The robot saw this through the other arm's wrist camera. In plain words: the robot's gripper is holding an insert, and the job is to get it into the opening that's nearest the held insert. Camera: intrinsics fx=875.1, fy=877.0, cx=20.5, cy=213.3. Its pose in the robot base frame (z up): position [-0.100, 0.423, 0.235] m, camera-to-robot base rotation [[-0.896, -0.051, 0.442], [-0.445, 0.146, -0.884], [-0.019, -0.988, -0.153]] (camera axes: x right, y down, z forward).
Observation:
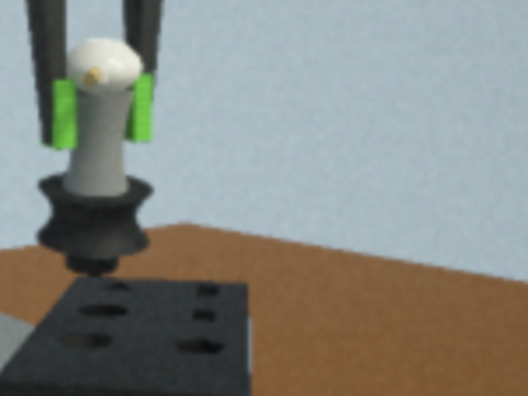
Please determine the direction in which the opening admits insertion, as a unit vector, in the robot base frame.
[0.00, 0.00, -1.00]
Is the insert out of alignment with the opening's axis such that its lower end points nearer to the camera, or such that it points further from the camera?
Further
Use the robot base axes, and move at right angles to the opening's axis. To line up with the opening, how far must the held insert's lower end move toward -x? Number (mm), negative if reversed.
-1.4
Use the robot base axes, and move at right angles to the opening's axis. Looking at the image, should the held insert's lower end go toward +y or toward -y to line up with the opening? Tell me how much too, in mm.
Unclear from this view: somewhere between 2.0 mm -y and 8.0 mm +y. I'd look again from closer, or from another side.
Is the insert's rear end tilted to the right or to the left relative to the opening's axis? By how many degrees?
Right, 3 degrees
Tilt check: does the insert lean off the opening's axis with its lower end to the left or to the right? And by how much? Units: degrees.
Left, 3 degrees
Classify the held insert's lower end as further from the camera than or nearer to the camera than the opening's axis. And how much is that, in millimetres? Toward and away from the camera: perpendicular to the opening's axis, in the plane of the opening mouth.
Unclear from this view: probably between 5.0 mm nearer and 10.0 mm further. A closer look or another angle would help.
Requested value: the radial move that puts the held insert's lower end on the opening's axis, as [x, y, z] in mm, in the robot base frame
[1.4, 1.3, 0.0]
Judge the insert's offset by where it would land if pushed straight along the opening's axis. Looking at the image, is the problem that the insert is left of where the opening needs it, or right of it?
It's right of it.
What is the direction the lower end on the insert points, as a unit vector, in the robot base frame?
[0.11, -0.14, -0.98]
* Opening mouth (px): [85, 340]
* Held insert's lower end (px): [91, 266]
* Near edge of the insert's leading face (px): [91, 276]
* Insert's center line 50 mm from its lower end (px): [99, 98]
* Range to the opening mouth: 26.5 cm
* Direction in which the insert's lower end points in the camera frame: [-0.02, 0.95, 0.32]
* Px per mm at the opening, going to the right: 3.4
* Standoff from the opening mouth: 22.4 mm
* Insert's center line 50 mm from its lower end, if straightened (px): [89, 95]
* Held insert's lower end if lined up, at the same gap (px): [85, 266]
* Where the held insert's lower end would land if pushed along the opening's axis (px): [91, 339]
